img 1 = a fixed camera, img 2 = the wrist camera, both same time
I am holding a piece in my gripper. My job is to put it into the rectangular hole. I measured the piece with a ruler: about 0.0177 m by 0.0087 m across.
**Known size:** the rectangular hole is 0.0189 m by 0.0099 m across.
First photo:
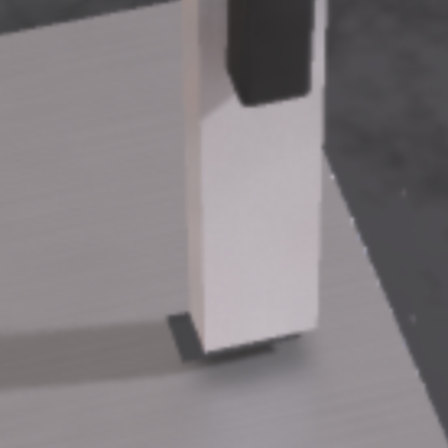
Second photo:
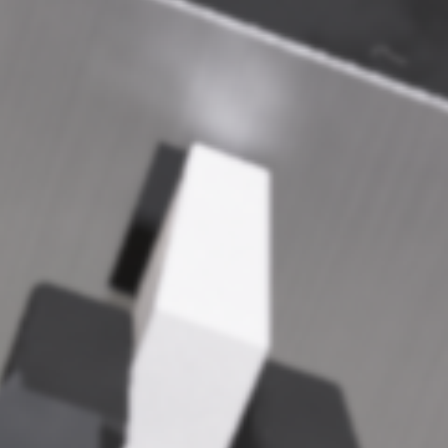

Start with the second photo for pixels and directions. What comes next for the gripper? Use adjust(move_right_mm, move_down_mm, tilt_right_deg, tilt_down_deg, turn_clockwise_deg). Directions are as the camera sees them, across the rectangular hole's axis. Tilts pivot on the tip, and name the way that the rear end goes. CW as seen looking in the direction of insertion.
adjust(-3.8, 1.0, 2, 1, 0)
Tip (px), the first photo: (253, 320)
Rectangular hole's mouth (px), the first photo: (232, 327)
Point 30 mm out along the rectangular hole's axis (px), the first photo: (234, 186)
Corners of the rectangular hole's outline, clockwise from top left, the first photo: (165, 316), (282, 291), (300, 337), (182, 362)
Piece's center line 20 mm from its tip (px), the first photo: (253, 223)
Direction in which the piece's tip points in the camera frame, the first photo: [0.02, 0.59, 0.80]
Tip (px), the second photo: (203, 230)
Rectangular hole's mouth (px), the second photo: (171, 230)
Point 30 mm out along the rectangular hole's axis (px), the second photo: (167, 303)
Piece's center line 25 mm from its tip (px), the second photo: (194, 288)
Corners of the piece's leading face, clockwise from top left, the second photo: (194, 144), (266, 172), (211, 312), (141, 286)
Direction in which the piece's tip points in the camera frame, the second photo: [0.05, -0.36, 0.93]
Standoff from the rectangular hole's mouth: 4.3 mm
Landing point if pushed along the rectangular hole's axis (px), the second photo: (203, 221)
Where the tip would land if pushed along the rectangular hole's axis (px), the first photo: (252, 338)
